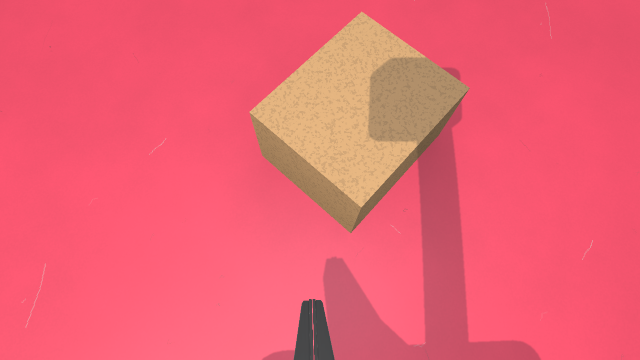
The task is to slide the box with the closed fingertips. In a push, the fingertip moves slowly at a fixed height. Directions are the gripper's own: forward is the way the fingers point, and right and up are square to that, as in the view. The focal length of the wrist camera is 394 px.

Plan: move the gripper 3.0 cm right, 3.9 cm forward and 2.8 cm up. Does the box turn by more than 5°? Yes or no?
Yes
